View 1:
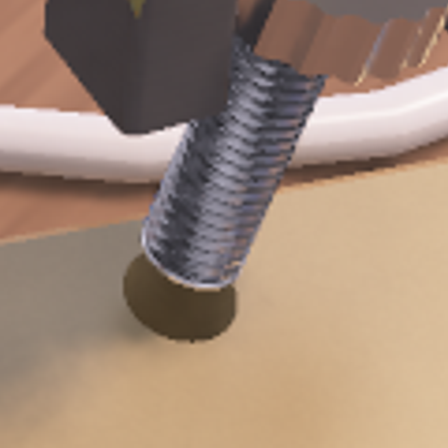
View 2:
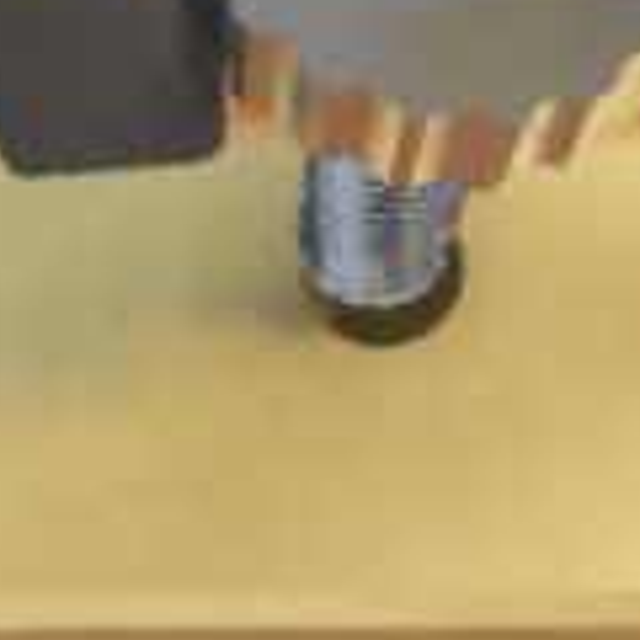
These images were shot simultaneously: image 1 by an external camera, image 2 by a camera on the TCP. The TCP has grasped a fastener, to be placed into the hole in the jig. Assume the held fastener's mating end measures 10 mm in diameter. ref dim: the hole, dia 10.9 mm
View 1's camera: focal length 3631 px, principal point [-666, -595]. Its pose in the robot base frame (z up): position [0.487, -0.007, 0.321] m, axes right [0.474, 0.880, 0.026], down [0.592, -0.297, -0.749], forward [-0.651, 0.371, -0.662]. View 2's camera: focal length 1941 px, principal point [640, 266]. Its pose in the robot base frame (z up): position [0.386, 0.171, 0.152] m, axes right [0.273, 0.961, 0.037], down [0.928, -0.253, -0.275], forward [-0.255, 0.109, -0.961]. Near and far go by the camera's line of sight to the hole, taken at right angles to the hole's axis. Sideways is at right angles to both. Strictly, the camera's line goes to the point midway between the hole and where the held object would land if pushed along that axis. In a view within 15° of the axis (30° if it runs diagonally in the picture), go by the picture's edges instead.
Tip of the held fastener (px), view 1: [189, 252]
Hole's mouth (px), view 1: [180, 293]
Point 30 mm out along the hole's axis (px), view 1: [240, 98]
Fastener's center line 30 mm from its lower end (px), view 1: [290, 22]
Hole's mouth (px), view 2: [382, 267]
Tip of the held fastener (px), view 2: [373, 234]
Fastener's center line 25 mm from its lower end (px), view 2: [416, 50]
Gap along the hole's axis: 6.0 mm
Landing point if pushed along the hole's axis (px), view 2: [381, 261]
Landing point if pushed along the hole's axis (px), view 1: [177, 289]

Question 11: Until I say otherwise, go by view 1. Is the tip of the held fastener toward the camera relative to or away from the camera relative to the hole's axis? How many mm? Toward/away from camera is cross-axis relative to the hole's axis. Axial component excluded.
Away, 0.3 mm

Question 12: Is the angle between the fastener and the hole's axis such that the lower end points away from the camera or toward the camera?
Toward

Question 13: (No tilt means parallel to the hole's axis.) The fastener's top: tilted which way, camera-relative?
Away from the camera.

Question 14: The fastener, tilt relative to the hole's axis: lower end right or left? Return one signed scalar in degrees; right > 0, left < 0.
-5
